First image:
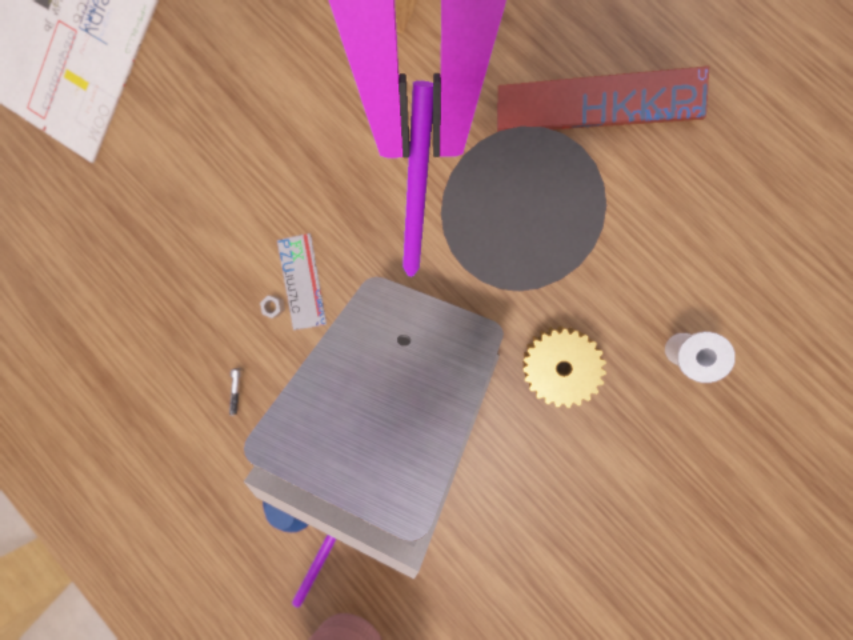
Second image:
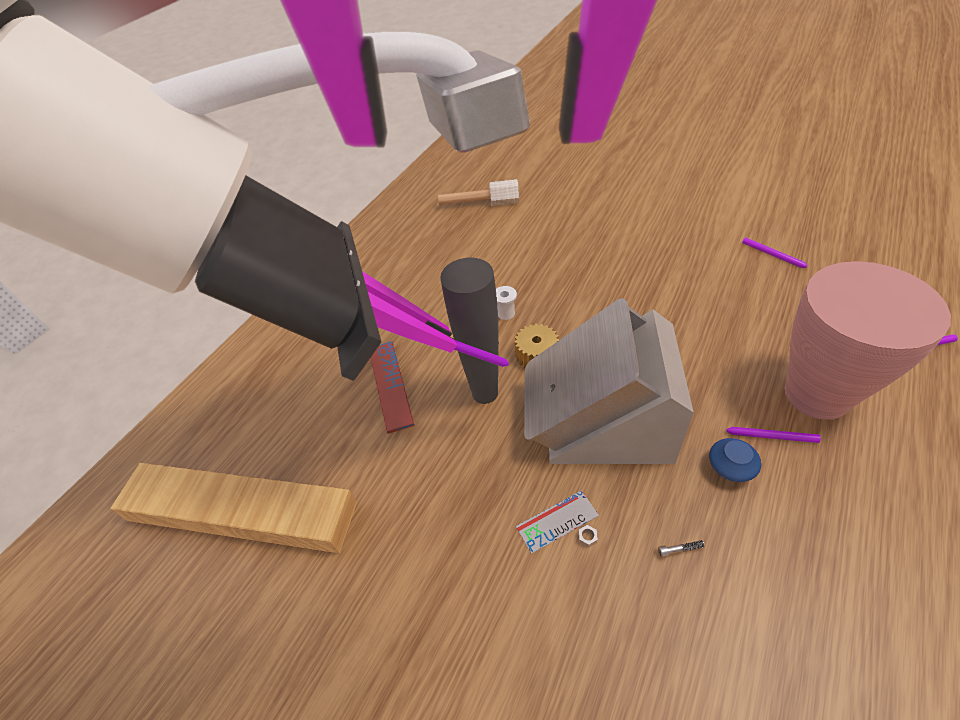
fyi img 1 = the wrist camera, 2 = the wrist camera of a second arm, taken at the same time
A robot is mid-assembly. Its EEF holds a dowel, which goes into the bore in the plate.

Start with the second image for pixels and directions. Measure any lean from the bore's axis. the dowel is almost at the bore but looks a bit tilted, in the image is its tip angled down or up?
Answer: its tip is angled up.
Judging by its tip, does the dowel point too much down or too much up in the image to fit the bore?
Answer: up
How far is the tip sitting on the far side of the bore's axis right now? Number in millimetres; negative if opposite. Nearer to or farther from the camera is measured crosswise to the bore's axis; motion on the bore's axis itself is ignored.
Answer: 0.2
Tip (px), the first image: [410, 274]
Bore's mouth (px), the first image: [403, 340]
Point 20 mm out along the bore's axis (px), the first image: [407, 305]
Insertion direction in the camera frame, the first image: [-0.10, 0.61, 0.78]
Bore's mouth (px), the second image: [552, 388]
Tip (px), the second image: [508, 364]
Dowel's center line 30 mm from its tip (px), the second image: [461, 347]
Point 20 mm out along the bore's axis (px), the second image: [527, 373]
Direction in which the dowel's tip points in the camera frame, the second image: [0.86, 0.30, 0.41]
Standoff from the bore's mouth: 34.0 mm
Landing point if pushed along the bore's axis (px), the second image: [551, 388]
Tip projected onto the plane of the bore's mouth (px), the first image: [404, 338]
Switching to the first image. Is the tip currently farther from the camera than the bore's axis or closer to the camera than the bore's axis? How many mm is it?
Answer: Farther, 0.6 mm
